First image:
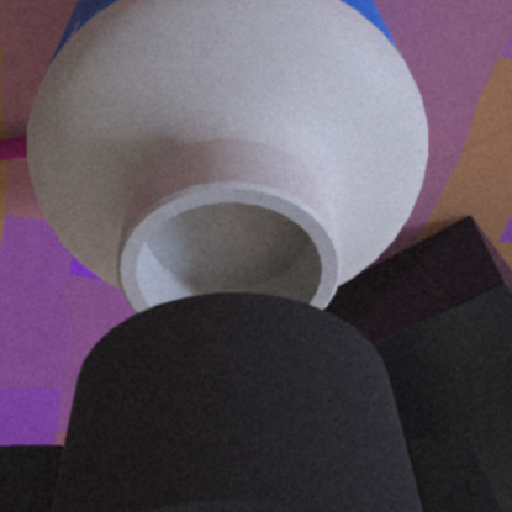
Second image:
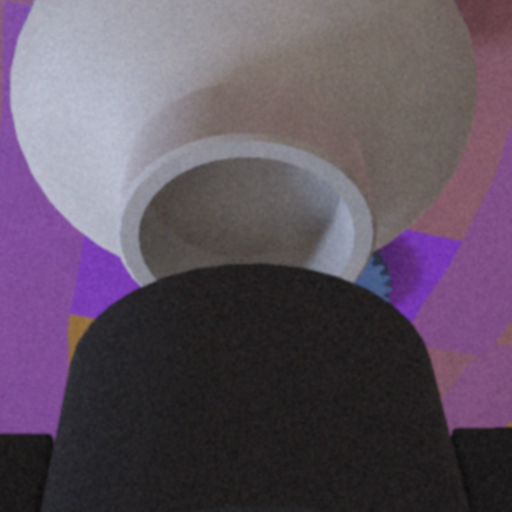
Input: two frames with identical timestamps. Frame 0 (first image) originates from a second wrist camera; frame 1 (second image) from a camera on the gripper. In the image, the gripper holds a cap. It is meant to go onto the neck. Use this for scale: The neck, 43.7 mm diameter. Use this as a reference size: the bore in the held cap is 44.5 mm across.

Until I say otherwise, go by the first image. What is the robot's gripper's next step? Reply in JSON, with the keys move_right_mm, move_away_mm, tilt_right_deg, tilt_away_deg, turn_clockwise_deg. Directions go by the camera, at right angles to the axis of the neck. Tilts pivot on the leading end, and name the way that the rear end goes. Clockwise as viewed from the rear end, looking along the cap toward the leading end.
{"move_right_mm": 0.0, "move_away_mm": 0.0, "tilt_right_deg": 0, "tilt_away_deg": 0, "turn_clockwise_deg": 0}
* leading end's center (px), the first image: [232, 401]
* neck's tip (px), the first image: [228, 275]
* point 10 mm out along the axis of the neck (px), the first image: [229, 314]
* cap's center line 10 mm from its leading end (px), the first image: [233, 460]
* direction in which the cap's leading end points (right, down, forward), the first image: [0.01, -0.57, 0.82]
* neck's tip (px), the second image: [245, 241]
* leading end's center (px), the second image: [249, 389]
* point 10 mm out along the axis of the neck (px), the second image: [247, 286]
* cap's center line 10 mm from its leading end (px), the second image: [251, 457]
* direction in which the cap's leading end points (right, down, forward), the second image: [0.01, -0.57, 0.82]
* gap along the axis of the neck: 28.6 mm
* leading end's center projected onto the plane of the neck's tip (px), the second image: [245, 241]
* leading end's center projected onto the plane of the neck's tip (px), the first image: [228, 275]
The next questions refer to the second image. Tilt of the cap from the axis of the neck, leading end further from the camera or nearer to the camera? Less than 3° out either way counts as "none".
none
